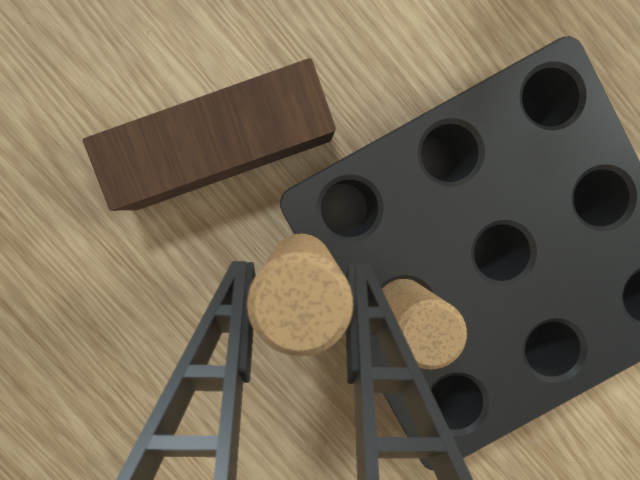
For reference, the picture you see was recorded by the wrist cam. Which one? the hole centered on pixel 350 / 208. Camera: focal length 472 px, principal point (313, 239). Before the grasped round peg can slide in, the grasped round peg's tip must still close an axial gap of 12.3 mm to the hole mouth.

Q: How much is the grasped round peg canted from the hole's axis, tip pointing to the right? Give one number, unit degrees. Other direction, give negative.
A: 0
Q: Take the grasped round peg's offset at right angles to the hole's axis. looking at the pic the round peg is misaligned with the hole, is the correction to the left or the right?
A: to the right
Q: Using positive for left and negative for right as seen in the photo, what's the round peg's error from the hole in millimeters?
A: +21.2 mm
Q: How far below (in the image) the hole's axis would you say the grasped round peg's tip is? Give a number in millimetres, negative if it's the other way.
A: 22.4
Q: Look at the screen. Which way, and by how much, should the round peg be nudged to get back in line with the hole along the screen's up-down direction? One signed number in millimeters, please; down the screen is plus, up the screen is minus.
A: -22.4 mm
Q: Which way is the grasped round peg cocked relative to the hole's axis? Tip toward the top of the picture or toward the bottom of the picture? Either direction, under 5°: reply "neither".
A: neither
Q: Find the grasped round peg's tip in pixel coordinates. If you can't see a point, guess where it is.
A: (301, 263)
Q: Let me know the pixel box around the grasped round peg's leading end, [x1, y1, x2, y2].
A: [276, 238, 326, 288]
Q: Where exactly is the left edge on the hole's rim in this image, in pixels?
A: (320, 208)
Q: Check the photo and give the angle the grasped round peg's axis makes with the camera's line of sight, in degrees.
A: 7°
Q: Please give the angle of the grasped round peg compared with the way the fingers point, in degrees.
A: 56°
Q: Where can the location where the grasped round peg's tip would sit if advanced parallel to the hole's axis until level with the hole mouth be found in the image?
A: (301, 260)
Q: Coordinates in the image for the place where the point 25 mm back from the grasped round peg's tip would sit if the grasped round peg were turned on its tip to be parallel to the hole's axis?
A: (300, 271)
